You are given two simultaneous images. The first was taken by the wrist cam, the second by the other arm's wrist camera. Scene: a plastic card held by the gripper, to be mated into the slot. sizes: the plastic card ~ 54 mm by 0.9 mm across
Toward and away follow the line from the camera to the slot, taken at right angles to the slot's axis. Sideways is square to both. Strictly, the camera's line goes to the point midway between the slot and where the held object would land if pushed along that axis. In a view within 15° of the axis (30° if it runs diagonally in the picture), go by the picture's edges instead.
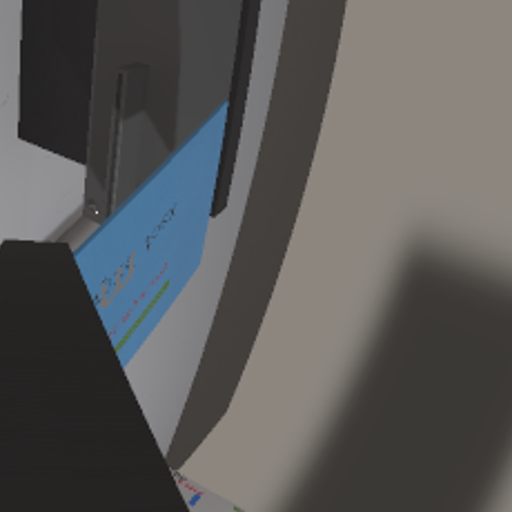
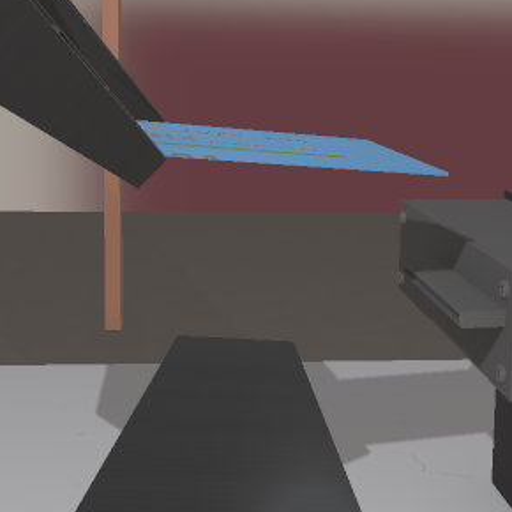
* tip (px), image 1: (212,191)
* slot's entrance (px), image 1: (112,158)
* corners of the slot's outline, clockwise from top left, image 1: (117,74), (122,75), (107,232), (103,230)
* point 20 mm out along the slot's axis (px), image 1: (70,176)
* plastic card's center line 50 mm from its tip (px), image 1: (109,319)
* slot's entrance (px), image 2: (428,290)
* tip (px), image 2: (404,156)
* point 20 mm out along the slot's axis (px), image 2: (359,292)
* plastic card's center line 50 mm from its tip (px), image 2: (234,142)
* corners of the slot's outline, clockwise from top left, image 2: (403,265), (458,314), (458,321), (403,270)
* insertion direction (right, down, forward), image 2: [0.98, 0.00, 0.19]
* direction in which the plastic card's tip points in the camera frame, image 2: [0.93, 0.07, 0.37]
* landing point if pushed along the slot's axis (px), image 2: (427,156)
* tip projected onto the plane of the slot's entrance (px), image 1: (223,183)

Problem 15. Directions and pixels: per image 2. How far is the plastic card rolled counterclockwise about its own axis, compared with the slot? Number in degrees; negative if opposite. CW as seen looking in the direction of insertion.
-3.0

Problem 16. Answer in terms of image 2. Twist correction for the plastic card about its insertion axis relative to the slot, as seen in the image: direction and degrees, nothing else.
counterclockwise 3.0°

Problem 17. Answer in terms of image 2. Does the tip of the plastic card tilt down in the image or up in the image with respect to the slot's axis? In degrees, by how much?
down, 3.1°

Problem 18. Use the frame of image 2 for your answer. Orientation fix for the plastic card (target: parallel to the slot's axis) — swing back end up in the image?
no

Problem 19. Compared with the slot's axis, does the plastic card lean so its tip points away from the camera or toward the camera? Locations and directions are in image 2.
away

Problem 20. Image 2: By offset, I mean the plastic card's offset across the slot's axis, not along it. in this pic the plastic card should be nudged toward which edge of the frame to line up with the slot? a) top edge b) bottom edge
b

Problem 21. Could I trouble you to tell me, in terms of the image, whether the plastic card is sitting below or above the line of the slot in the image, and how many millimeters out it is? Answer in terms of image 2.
Above, 38.2 mm
